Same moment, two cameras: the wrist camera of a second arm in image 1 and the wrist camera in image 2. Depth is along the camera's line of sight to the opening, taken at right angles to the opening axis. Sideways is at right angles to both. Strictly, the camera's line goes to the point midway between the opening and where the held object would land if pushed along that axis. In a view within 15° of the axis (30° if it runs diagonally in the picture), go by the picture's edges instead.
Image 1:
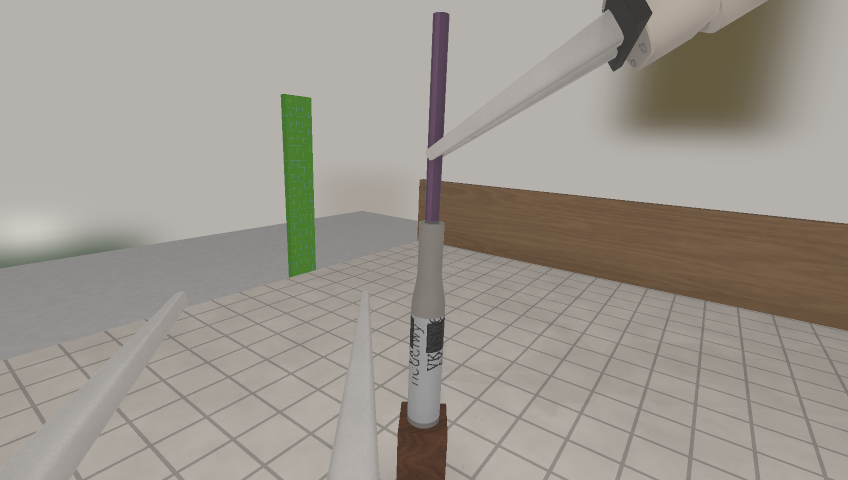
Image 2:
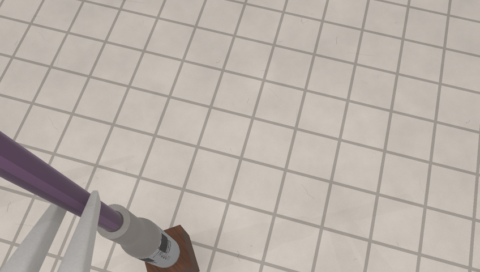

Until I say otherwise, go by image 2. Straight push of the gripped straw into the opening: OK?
Yes. It's lined up and straight, so guide it straight in.
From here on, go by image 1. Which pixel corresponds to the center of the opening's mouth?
(431, 222)
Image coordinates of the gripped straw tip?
(432, 220)
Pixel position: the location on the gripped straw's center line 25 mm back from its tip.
(433, 180)
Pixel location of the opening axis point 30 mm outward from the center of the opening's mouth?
(434, 174)
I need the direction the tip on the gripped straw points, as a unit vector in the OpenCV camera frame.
[-0.04, 0.97, 0.24]
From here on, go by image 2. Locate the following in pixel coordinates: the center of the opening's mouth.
(112, 221)
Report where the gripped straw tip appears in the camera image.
(111, 220)
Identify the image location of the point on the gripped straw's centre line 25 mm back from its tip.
(93, 210)
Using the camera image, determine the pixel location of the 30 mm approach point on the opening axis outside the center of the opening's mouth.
(91, 208)
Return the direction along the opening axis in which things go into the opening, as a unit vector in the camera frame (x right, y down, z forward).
[0.00, 0.36, 0.93]
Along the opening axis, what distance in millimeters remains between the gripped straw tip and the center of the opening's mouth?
1.5 mm
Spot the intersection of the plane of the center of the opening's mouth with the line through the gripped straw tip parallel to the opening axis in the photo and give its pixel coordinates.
(112, 221)
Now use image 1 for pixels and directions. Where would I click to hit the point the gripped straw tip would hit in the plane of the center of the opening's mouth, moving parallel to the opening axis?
(432, 222)
